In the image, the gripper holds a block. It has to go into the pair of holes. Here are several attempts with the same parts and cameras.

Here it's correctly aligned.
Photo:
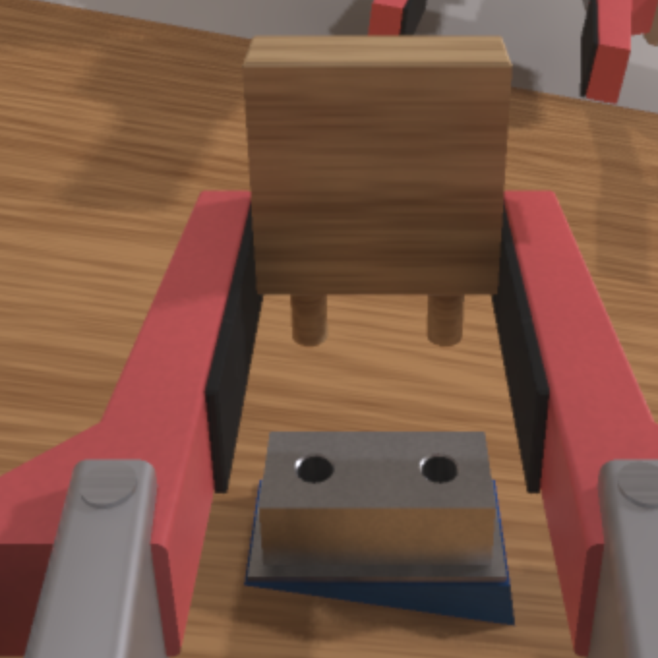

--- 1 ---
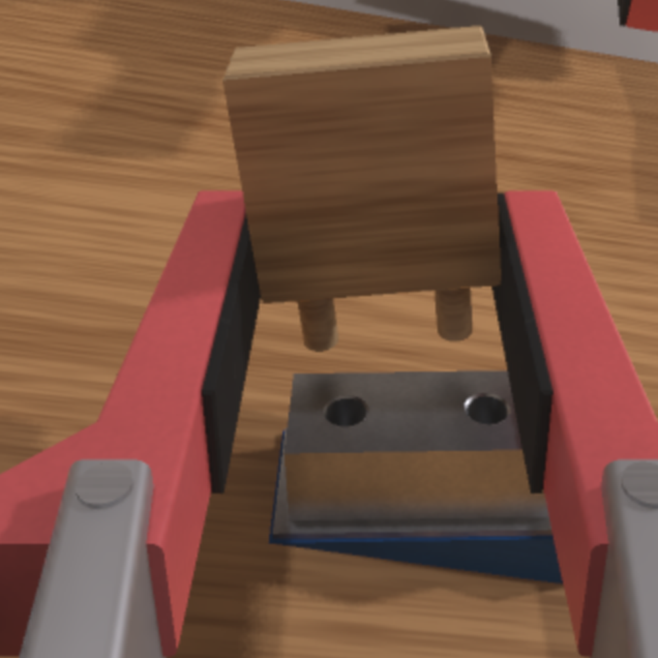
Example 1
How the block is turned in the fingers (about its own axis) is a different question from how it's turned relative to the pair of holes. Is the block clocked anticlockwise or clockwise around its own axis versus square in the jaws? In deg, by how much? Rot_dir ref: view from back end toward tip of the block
0 deg

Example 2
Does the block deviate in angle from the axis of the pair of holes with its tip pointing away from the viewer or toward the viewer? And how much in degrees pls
0 deg
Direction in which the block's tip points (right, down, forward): [0.09, 0.90, 0.43]

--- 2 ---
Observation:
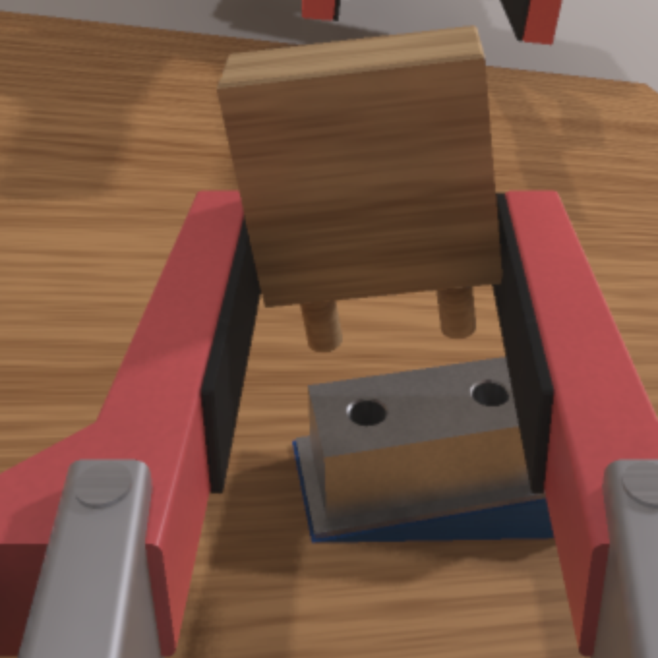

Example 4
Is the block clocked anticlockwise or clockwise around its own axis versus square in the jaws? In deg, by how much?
0 deg

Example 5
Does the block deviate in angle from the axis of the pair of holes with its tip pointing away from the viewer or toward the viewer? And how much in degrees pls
Away, 2 deg
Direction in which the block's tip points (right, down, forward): [0.12, 0.88, 0.45]

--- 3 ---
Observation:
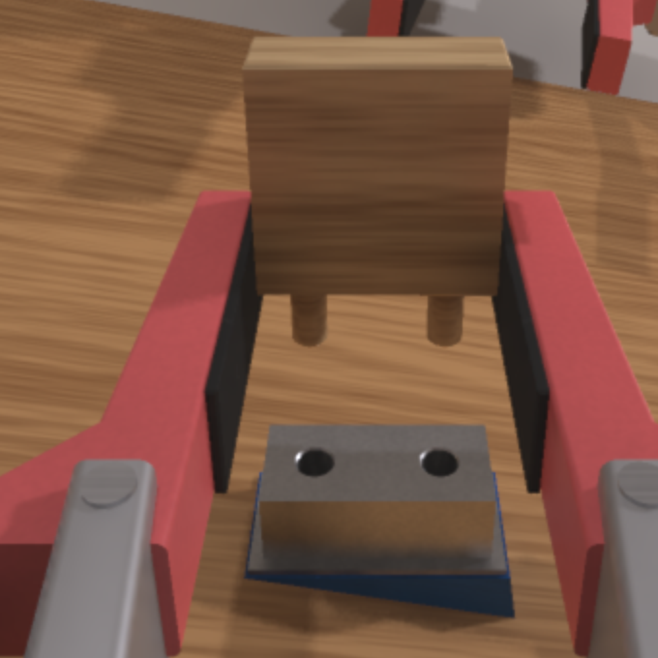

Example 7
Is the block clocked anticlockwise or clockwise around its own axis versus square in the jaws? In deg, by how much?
0 deg

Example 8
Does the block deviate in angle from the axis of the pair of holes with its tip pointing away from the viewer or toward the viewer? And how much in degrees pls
0 deg
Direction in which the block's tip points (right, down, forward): [0.00, 0.90, 0.44]
